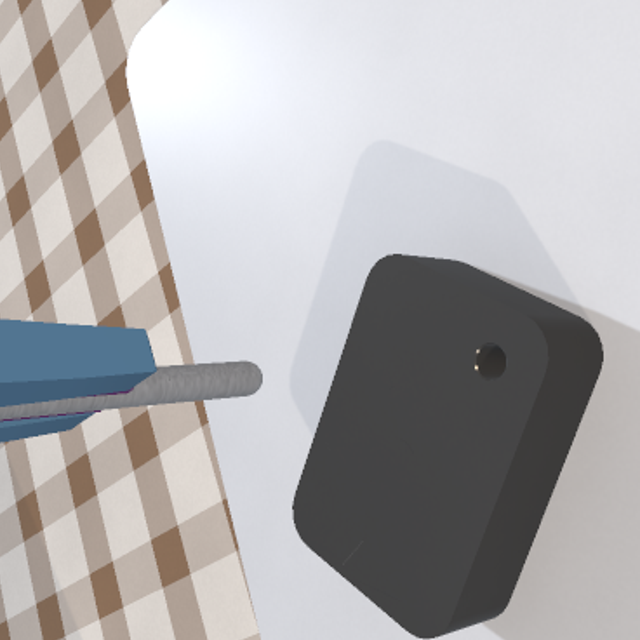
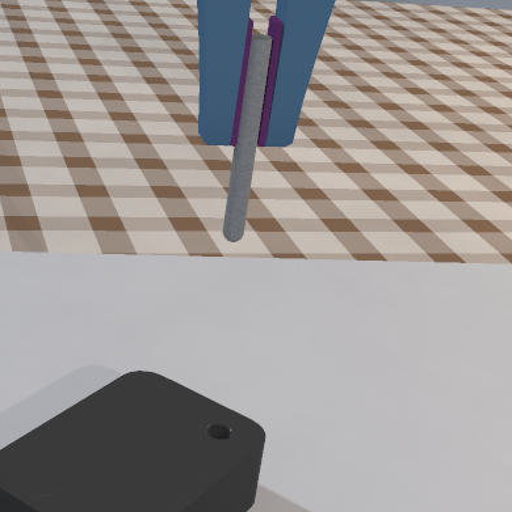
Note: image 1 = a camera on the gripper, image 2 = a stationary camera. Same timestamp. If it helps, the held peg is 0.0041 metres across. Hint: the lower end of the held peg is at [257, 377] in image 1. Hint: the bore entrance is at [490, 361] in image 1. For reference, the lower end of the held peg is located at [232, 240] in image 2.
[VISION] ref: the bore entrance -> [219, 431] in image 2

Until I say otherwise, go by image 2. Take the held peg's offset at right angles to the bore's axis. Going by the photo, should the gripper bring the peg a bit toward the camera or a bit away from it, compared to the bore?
A bit away from the camera, 1.3 mm.
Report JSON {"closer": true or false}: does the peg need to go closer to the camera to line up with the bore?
{"closer": false}
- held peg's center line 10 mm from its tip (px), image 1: [192, 382]
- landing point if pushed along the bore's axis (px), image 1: [473, 371]
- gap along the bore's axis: 44.1 mm
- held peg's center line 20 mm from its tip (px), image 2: [245, 145]
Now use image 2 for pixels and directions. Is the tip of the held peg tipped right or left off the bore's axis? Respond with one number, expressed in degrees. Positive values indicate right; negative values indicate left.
0
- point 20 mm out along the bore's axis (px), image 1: [405, 363]
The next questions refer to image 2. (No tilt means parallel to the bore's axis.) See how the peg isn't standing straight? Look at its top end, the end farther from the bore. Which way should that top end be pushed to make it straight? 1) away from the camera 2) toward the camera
1
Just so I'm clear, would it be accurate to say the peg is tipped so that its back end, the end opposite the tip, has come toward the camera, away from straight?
Yes
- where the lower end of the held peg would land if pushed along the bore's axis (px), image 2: [203, 432]
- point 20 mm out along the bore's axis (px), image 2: [231, 348]
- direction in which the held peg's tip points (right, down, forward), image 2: [-0.10, 0.92, 0.37]
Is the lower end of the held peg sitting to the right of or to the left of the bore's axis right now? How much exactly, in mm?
3.1 mm left
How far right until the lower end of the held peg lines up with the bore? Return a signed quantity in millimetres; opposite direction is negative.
+3.1
